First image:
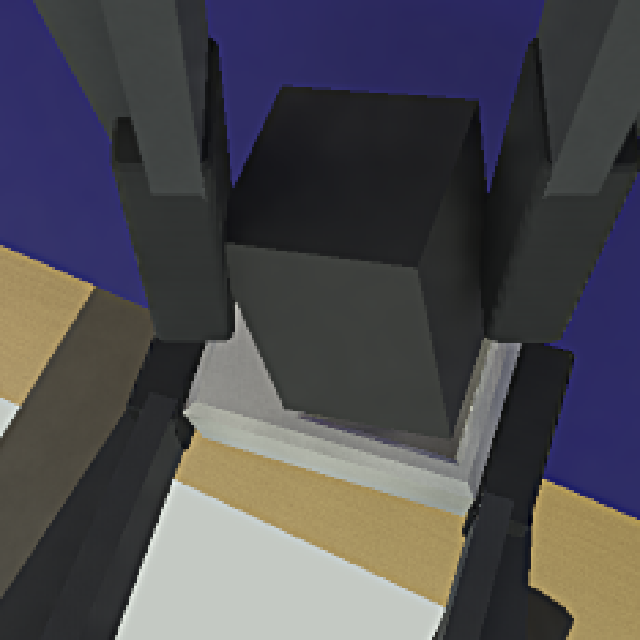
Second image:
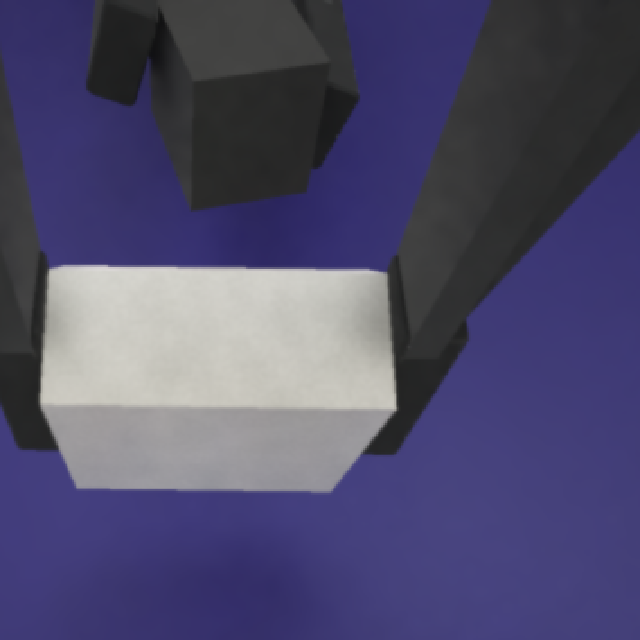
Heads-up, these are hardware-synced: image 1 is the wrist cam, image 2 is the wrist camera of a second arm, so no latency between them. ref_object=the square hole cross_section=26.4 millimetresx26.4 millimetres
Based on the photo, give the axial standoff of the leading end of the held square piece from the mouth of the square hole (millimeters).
31.4
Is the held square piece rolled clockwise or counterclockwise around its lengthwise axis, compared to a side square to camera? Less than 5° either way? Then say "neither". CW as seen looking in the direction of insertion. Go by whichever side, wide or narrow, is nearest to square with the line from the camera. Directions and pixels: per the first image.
clockwise
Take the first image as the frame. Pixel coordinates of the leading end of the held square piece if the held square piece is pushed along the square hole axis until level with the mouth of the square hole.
[389, 405]
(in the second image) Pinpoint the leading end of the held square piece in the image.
[255, 142]
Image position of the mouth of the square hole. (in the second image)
[252, 325]
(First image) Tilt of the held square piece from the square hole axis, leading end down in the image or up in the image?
down
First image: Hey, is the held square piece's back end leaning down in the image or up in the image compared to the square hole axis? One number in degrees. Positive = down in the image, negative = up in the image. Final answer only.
-19
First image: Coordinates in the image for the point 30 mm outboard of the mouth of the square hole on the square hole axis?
[407, 301]
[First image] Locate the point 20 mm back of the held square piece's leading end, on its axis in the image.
[366, 256]
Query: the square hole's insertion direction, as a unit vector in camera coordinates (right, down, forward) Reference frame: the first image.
[0.07, 0.17, 0.98]
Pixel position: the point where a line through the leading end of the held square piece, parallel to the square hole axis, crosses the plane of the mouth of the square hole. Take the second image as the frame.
[258, 300]
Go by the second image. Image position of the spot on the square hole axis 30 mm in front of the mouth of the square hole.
[249, 181]
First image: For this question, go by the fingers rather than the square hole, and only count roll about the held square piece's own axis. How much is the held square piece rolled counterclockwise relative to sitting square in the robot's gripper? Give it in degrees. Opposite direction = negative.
-19
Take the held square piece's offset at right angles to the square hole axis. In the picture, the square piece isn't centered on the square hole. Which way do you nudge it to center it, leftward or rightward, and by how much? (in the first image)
Rightward, 2.3 mm
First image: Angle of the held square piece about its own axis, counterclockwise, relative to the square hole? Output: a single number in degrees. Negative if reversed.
1
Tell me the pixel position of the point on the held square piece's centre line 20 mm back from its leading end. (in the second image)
[225, 81]
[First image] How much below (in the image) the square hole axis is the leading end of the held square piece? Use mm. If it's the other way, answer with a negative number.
7.5
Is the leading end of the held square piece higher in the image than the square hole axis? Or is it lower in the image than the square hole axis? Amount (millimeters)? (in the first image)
7.5 mm lower
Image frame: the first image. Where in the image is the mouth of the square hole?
[402, 361]
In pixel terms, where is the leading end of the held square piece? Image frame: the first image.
[391, 352]
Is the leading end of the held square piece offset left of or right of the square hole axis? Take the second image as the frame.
right
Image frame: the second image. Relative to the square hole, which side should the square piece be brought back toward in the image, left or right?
Left
